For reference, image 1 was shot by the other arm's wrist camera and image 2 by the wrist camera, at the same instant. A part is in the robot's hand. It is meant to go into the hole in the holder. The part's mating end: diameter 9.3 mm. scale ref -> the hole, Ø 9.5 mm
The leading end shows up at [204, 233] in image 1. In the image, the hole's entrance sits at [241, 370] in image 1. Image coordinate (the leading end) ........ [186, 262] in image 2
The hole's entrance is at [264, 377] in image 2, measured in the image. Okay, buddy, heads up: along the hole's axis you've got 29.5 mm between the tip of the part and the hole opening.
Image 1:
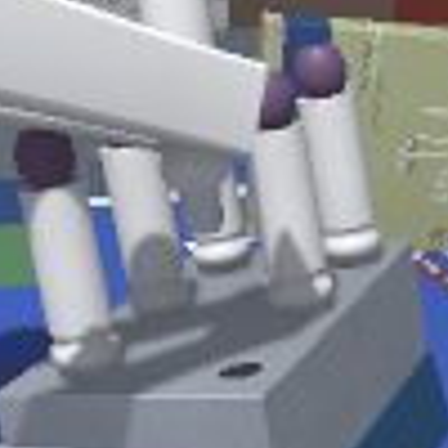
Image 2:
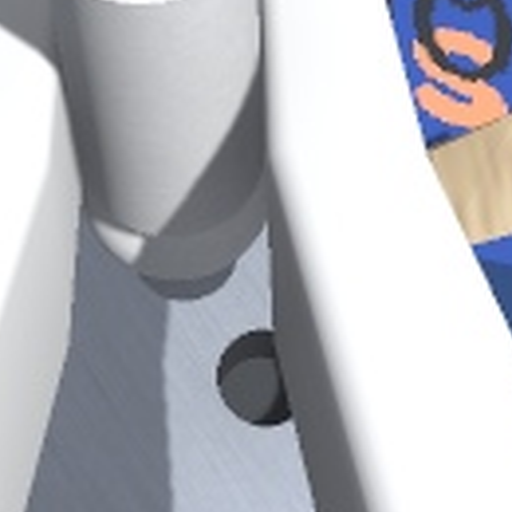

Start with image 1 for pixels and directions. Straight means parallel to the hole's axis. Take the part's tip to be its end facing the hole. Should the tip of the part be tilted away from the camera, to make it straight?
Yes
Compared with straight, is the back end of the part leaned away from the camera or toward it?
Away from the camera
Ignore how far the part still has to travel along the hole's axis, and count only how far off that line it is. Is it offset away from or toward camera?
Away
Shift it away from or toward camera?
Toward
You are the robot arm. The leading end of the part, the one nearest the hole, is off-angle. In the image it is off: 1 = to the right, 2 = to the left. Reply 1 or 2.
2
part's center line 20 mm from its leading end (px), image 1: [192, 139]
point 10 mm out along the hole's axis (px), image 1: [233, 326]
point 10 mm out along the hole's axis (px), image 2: [265, 345]
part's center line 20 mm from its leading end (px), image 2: [172, 150]
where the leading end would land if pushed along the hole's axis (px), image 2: [191, 365]
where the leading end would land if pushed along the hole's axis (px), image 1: [227, 362]
